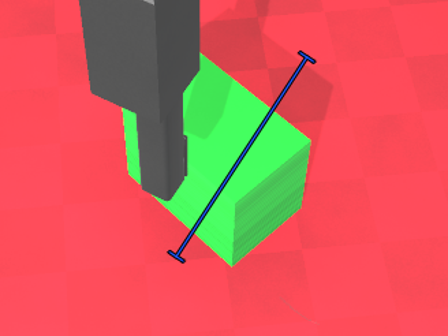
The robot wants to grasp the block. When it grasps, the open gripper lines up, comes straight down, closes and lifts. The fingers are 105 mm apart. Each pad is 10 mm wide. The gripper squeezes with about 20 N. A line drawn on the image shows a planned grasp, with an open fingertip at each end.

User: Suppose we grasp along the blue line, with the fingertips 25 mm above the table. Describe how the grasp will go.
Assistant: It's held firmly, and lifts cleanly.
